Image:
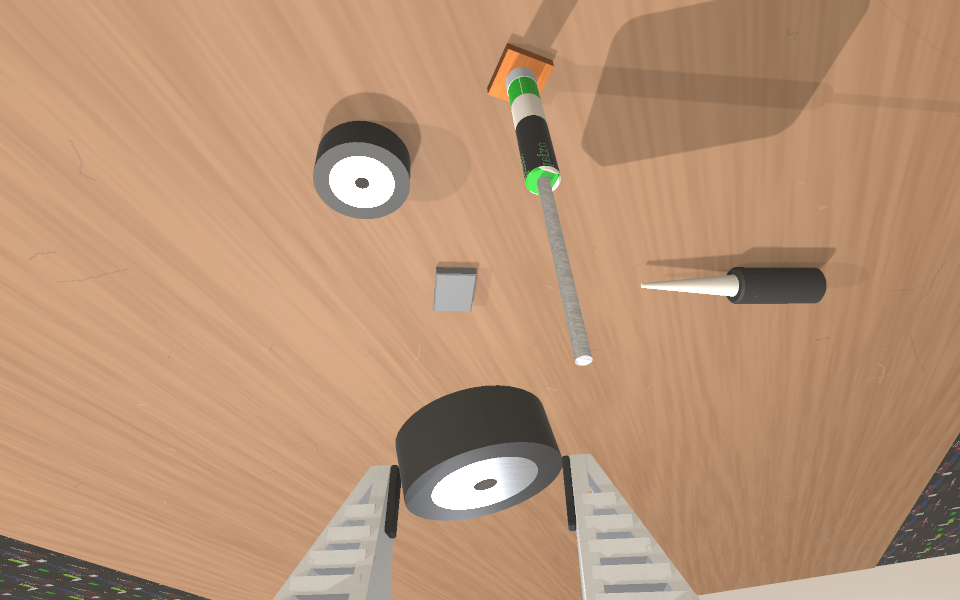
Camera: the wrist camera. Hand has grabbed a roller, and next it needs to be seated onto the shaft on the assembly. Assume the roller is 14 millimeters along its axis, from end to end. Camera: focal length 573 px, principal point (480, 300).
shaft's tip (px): (583, 360)
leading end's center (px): (470, 427)
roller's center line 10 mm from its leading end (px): (480, 467)
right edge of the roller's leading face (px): (542, 406)
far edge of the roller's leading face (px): (480, 459)
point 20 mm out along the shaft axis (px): (603, 448)
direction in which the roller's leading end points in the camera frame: [-0.24, -0.73, 0.64]
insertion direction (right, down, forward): [-0.07, -0.76, 0.65]
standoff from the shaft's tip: 3 mm
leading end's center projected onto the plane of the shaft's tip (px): (469, 416)
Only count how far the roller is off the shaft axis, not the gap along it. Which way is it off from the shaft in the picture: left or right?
Left
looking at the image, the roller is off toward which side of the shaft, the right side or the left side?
the left side
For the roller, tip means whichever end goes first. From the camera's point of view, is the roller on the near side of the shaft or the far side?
The far side.
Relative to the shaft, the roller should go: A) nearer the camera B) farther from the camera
A
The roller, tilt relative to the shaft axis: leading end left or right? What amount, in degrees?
left, 10°
